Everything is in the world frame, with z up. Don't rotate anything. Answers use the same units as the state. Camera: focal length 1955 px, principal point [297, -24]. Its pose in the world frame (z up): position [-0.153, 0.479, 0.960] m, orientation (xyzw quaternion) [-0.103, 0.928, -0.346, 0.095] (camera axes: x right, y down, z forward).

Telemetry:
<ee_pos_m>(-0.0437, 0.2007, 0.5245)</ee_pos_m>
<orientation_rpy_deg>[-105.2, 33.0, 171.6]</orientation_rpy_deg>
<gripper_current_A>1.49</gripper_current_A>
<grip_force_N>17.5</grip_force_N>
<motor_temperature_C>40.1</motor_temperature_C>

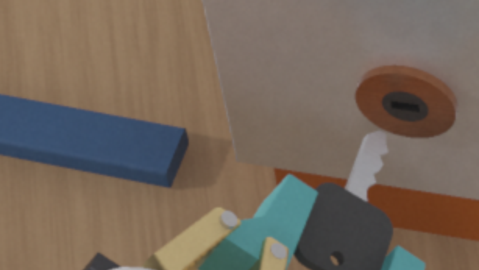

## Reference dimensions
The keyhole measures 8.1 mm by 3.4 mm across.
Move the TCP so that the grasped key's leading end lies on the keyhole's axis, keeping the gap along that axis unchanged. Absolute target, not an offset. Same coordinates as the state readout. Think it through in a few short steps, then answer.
Now at (-0.0437, 0.2007, 0.5245)
Move by (-0.0051, 0.0000, 0.0022)
x: -0.0437 - 0.0051 = -0.0488
y: 0.2007 + 0.0000 = 0.2007
z: 0.5245 + 0.0022 = 0.5267
Answer: (-0.0488, 0.2007, 0.5267)
